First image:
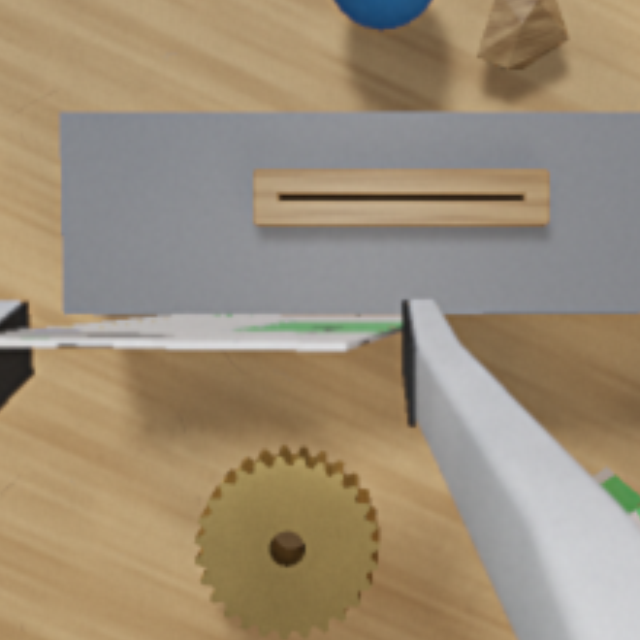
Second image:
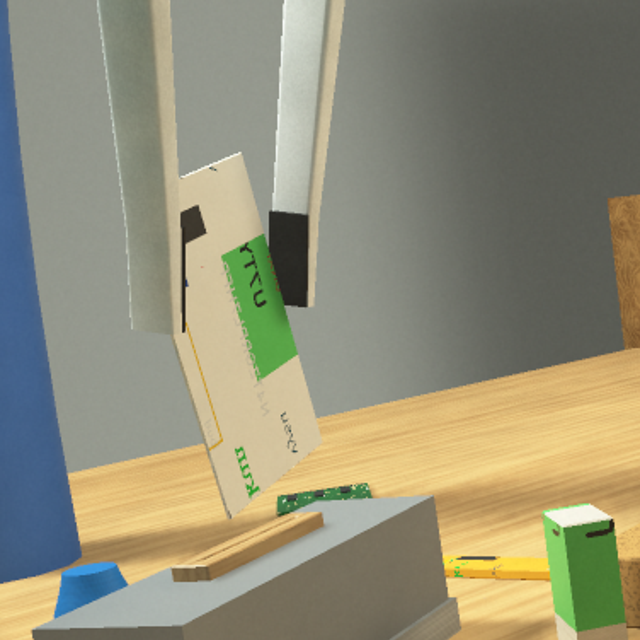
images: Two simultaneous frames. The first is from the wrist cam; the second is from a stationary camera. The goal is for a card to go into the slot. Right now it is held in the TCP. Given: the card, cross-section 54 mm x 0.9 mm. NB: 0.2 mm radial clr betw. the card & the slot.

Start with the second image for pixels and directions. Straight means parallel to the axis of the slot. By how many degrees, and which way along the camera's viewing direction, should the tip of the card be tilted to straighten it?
9° toward the camera

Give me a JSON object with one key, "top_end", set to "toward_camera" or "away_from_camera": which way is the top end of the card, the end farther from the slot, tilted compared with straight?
{"top_end": "toward_camera"}

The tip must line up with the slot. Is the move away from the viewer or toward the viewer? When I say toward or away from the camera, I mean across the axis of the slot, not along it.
away

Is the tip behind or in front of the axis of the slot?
in front

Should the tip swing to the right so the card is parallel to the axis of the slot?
no

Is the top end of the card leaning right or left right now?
Left

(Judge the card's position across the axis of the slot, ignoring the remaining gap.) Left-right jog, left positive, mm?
10.1 mm
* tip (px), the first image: (304, 317)
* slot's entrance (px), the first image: (401, 197)
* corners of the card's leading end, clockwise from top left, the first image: (183, 314), (429, 315), (429, 320), (183, 318)
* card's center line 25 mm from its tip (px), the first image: (270, 322)
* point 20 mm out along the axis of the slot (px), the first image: (405, 192)
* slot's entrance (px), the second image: (251, 537)
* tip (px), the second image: (278, 479)
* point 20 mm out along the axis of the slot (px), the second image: (239, 472)
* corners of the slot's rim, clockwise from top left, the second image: (200, 559), (293, 517), (296, 517), (203, 559)
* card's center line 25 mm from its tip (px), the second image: (253, 395)
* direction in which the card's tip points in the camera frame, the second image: [0.17, 0.91, 0.38]
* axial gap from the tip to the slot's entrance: 20.9 mm
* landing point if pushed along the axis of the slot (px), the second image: (289, 551)
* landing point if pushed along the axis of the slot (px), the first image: (309, 312)
